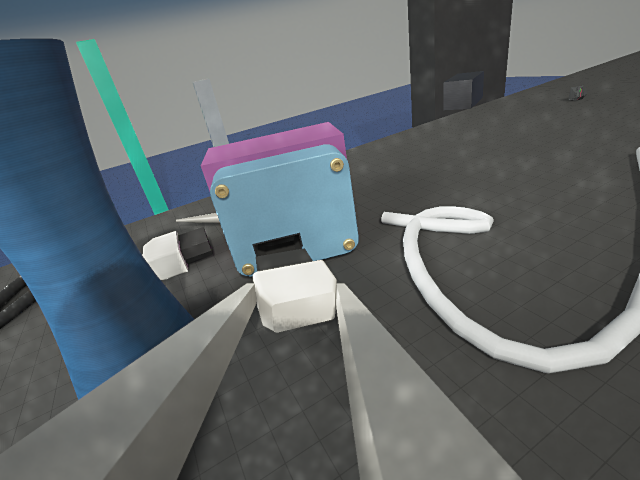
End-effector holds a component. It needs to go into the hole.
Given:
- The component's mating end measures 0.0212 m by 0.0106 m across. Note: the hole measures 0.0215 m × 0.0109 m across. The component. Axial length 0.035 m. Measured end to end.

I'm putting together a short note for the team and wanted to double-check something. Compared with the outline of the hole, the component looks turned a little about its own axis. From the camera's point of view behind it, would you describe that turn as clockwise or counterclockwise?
Clockwise
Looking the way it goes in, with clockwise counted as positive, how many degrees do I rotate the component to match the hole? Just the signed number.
-10
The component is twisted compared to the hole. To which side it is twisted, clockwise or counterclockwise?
Clockwise
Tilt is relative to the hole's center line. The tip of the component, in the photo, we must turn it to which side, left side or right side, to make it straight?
right
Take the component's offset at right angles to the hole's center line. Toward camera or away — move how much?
3.9 mm away from the camera.
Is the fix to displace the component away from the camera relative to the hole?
Yes
